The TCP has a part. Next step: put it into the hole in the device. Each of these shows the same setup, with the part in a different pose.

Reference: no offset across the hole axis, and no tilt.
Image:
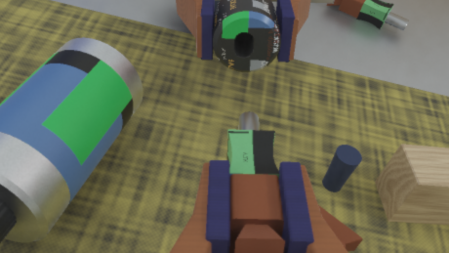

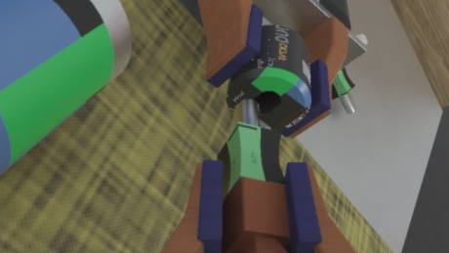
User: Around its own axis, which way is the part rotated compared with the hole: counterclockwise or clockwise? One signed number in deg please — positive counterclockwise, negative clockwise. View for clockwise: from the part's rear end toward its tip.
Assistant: +19.0

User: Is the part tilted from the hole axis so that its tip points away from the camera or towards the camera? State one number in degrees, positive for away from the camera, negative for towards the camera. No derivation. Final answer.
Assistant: -4.4

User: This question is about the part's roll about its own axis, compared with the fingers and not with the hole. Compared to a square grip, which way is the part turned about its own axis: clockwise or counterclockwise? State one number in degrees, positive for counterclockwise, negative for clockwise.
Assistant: -19.4

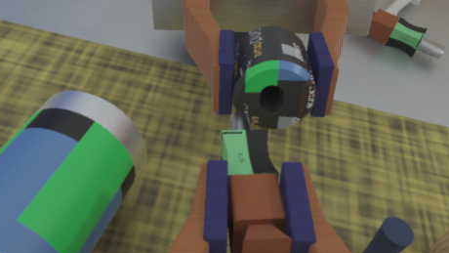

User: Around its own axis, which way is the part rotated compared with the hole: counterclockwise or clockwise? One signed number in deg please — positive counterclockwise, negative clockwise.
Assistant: 0.0

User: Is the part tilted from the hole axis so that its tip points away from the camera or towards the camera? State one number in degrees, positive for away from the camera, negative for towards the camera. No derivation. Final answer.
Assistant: -0.8

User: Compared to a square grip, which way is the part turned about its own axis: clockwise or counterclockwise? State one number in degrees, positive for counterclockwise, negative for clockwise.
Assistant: 0.0

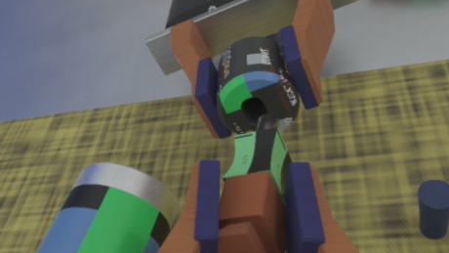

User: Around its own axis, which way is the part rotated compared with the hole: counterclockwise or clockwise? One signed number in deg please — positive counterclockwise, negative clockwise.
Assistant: -1.5

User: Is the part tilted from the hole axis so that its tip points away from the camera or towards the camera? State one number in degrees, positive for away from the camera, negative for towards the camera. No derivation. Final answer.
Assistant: +1.5

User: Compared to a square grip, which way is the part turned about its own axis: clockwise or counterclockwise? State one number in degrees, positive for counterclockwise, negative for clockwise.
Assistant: +24.0

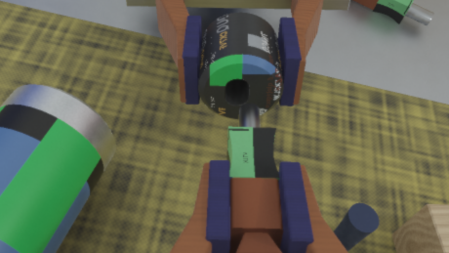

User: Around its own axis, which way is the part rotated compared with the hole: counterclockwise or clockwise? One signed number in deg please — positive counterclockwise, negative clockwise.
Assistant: -0.6

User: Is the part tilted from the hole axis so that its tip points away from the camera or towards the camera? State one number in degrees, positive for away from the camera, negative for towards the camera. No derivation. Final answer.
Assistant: 0.0

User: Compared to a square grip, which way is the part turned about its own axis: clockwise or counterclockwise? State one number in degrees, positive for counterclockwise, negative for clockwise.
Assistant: 0.0

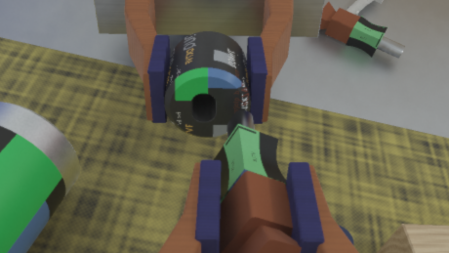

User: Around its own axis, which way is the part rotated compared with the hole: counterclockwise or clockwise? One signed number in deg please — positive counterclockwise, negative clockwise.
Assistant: -26.4

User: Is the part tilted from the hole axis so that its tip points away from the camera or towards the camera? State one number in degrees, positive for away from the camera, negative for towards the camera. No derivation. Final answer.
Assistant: -1.1

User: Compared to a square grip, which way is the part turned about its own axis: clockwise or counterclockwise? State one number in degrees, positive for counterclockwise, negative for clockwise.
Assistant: -26.4

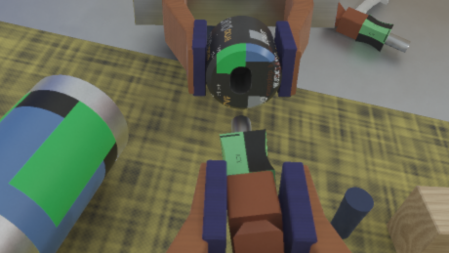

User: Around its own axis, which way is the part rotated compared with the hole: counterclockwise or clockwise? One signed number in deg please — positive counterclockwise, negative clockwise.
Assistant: +7.5

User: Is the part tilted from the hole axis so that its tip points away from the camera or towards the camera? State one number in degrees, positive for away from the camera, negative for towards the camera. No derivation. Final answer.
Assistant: +1.3

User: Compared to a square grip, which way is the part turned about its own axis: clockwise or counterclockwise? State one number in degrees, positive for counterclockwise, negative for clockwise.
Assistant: +7.6

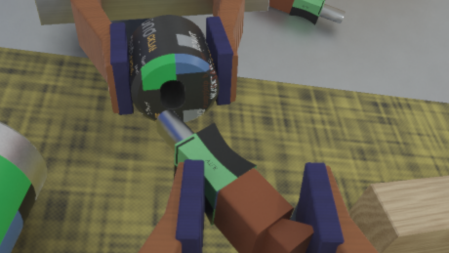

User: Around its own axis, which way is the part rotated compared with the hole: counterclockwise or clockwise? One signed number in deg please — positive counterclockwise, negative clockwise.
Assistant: 0.0

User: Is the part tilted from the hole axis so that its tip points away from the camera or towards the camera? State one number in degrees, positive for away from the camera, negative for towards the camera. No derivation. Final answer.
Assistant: -11.9

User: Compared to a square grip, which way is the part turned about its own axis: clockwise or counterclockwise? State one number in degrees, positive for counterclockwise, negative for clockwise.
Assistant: -5.4
